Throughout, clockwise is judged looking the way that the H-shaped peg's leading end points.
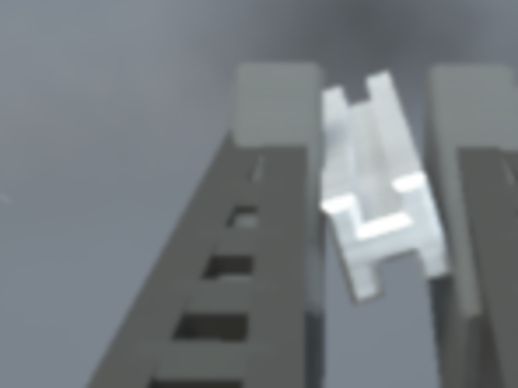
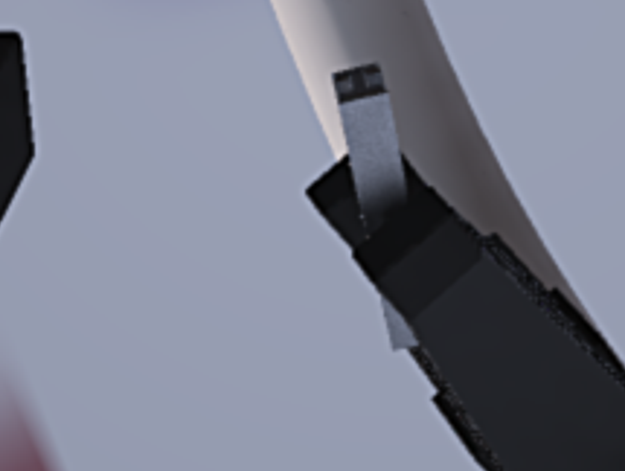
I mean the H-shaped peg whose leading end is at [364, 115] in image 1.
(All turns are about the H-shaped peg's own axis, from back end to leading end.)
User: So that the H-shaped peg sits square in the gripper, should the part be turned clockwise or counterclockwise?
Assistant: Clockwise
